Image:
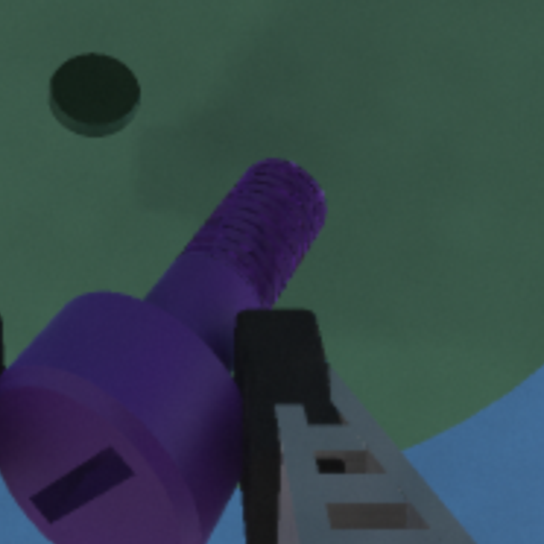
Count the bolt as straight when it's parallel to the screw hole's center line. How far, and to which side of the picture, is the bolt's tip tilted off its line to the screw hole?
30.2° to the right

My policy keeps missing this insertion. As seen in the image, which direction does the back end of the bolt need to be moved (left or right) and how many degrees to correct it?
Right, 30.2 degrees

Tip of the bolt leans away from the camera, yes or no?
No

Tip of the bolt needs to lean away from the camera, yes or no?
Yes

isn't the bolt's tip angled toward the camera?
yes

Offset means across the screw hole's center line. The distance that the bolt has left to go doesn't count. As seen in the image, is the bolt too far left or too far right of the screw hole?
Too far right

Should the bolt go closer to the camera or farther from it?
Closer

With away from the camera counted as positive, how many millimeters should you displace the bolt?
-12 mm
